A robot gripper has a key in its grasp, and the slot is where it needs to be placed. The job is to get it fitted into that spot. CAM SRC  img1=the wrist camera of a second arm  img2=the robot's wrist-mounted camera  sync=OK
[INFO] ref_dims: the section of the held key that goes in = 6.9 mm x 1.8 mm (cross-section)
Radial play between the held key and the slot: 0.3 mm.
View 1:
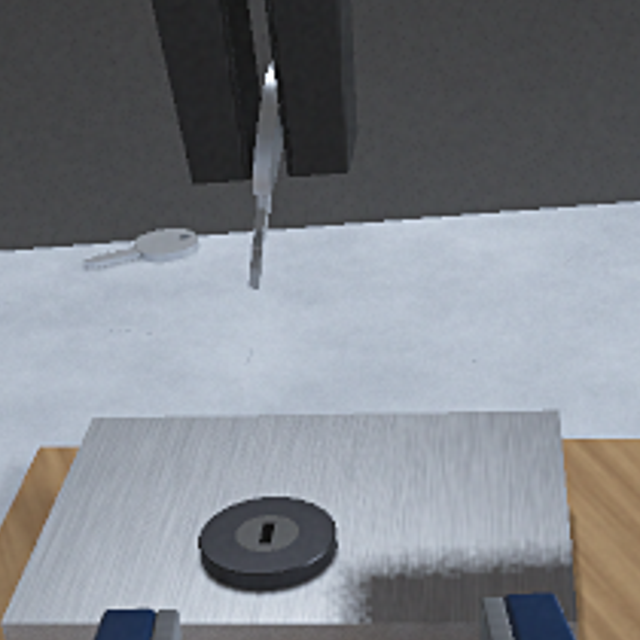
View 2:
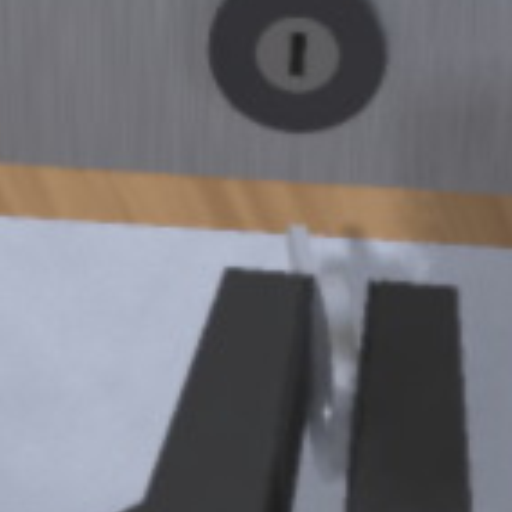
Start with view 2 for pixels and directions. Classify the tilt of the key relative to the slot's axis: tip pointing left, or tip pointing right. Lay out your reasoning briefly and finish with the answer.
Tip at (293, 235)
30 mm back along its center line: (330, 379)
If it were straight, that would be at (276, 378)
The difference has a component of 54.4 px right
At about 9.02 px/mm, that's 54.4 / 9.02 = 6.0 mm
Its tail end leans asin(6.0 / 30) = 12° that way, so its tip points left
So: left
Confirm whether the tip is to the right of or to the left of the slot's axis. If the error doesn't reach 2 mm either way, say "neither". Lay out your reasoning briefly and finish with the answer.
Tip at (293, 235), slot at (297, 54)
Gap along the axis ≈ 54.2 mm
Pushed straight in, it lands at (315, 52)
Its miss has a component of 17.1 px right
Scale that way ≈ 6.41 px/mm
Offset = 17.1 / 6.41 = 2.7 mm
So: right
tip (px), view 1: (254, 286)
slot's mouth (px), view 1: (267, 533)
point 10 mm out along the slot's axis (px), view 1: (262, 492)
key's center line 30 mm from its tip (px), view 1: (271, 125)
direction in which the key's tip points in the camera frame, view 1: [-0.14, 0.81, 0.57]
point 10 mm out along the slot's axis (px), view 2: (293, 83)
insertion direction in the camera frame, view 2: [0.04, -0.36, 0.93]
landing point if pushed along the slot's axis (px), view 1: (280, 531)
